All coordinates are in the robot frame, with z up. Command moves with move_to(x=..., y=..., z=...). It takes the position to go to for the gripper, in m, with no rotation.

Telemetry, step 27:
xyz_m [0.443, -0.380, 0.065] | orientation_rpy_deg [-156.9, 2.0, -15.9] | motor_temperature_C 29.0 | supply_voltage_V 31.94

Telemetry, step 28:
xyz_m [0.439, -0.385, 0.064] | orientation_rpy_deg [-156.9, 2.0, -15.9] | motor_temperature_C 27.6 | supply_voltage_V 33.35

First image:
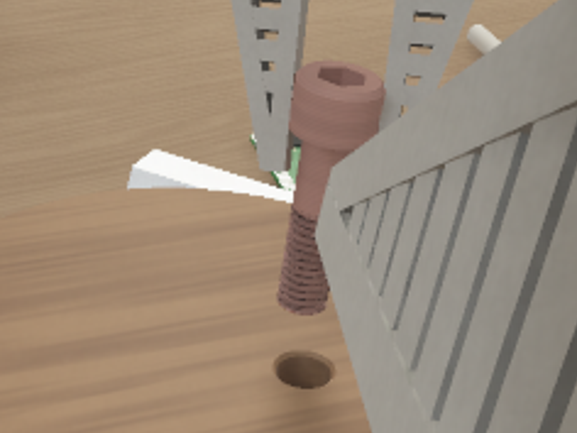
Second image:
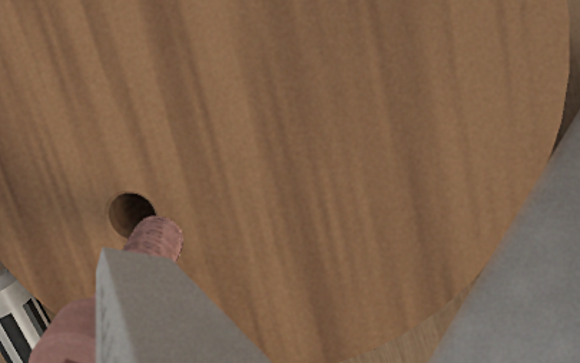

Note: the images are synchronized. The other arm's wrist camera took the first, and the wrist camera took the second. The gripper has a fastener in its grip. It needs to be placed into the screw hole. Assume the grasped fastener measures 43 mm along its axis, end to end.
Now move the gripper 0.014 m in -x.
move_to(x=0.425, y=-0.385, z=0.064)
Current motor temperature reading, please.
27.6 C
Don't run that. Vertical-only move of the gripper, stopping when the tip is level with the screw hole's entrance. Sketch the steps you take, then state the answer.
Now at [0.439, -0.385, 0.064]
Move by [0.000, 0.000, -0.009]
x: 0.439 + 0.000 = 0.439
y: -0.385 + 0.000 = -0.385
z: 0.064 - 0.009 = 0.055
Answer: move_to(x=0.439, y=-0.385, z=0.055)
